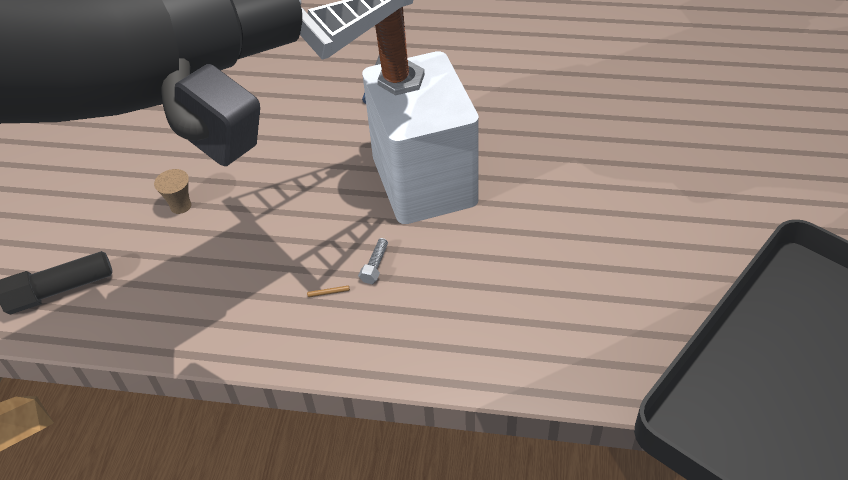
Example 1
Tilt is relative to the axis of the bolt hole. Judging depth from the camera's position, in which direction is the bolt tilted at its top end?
Toward the camera's position

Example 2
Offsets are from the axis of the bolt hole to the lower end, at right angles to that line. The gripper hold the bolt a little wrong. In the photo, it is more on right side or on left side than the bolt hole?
Left side

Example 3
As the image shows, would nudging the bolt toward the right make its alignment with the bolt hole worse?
No

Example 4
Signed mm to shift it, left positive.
-4 mm

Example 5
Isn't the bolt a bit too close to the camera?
Yes

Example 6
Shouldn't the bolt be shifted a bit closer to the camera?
No

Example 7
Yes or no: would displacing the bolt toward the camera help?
No
